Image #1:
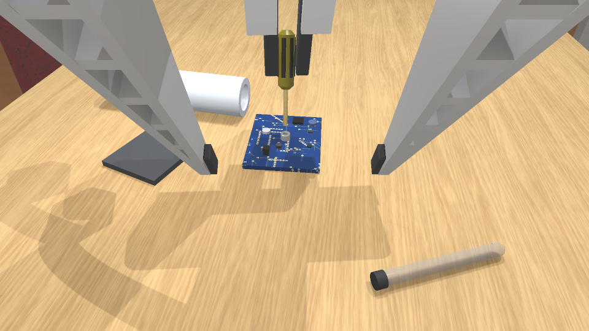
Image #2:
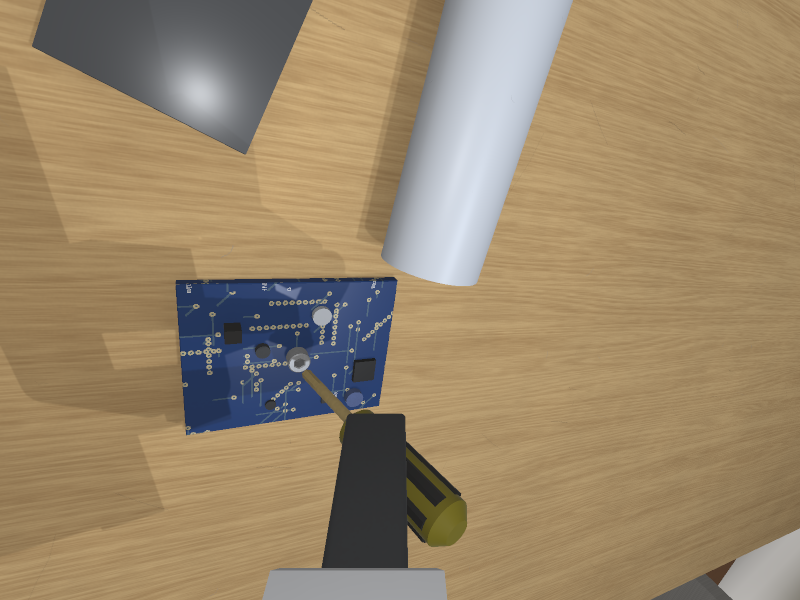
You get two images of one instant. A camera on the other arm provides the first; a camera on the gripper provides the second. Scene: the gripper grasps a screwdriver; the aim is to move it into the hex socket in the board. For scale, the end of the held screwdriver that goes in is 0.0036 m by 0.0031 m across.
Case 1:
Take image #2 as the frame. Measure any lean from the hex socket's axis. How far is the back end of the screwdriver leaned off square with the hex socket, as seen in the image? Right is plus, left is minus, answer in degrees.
14°
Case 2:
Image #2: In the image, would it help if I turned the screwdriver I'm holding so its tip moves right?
Yes
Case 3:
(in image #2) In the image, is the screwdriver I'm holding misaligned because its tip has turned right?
No
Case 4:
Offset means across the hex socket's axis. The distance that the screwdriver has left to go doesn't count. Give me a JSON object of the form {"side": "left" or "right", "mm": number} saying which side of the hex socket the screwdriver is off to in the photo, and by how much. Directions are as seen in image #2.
{"side": "right", "mm": 0.8}
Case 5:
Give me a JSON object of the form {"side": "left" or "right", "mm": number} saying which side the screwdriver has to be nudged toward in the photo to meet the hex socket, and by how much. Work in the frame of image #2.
{"side": "left", "mm": 0.8}
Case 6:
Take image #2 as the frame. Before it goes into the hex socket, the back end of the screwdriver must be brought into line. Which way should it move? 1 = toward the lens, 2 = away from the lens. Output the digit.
1
